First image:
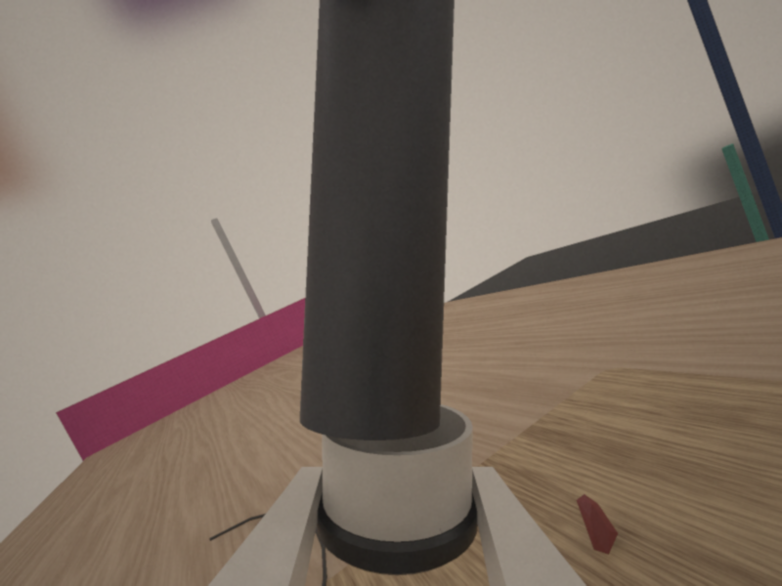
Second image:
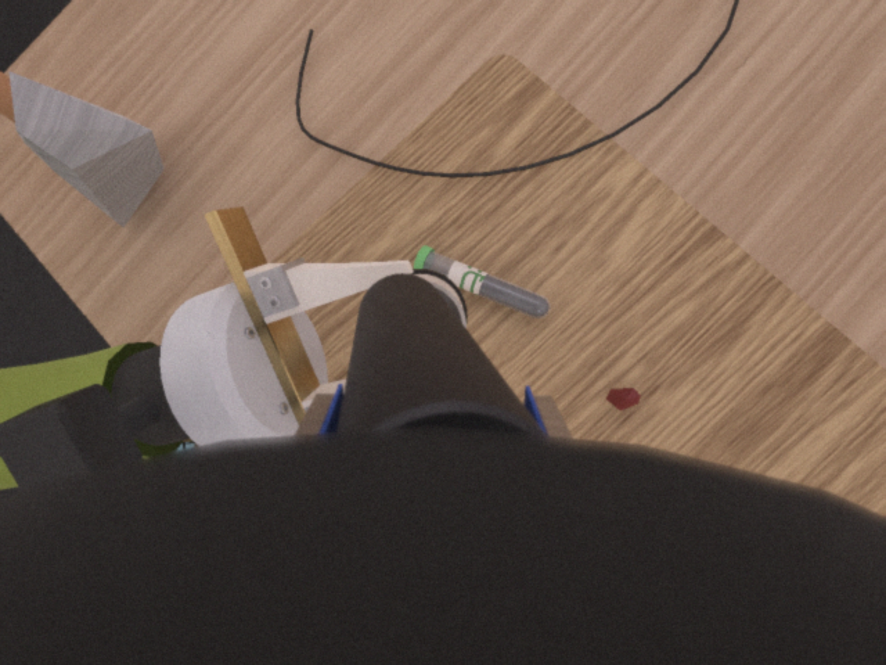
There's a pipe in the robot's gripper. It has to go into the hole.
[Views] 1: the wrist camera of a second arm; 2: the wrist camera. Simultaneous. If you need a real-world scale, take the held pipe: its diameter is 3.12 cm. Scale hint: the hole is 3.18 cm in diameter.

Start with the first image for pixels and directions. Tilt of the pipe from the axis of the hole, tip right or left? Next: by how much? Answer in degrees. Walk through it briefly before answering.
Tip at [370, 418]
50 mm back along its center line: [379, 199]
If it were straight, that would be at [369, 193]
The difference has a component of 9.5 px right
At about 4.49 px/mm, that's 9.5 / 4.49 = 2.1 mm
Its tail end leans asin(2.1 / 50) = 2° that way, so its tip points left
Final answer: Left, 2°

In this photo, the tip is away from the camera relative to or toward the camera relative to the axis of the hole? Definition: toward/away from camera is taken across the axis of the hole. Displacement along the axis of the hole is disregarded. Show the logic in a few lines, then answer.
The first image: tip at [370, 418], hole at [397, 422]
The second image: tip at [402, 317], hole at [418, 327]
Let g be the gap along the axis, d the offset away from the first image's camera, and s the offset to the right in the first image
s ≈ -6.1 mm
In the first image it looks 0.7 mm out along the axis: 0.94 g + 0.35 d + 0.01 s = 0.7
In the second image it looks -6.2 mm across the axis (right is positive): 0.86 d + 0.5 s = -6.2
Solving: g = 2.2 mm, d = -3.7 mm
Final answer: Toward

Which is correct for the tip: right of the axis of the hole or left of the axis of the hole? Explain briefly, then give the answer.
Tip at [370, 418], hole at [397, 422]
Gap along the axis ≈ 2.2 mm
Pushed straight in, it lands at [370, 428]
Its miss has a component of 26.8 px left
Scale that way ≈ 4.35 px/mm
Offset = 26.8 / 4.35 = 6.2 mm
Final answer: Left
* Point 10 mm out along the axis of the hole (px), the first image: [397, 380]
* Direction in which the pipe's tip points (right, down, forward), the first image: [-0.04, 1.00, -0.04]
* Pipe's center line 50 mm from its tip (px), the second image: [411, 356]
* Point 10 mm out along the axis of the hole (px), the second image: [417, 334]
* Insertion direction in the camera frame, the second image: [0.01, -0.23, 0.97]
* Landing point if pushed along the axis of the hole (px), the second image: [402, 315]
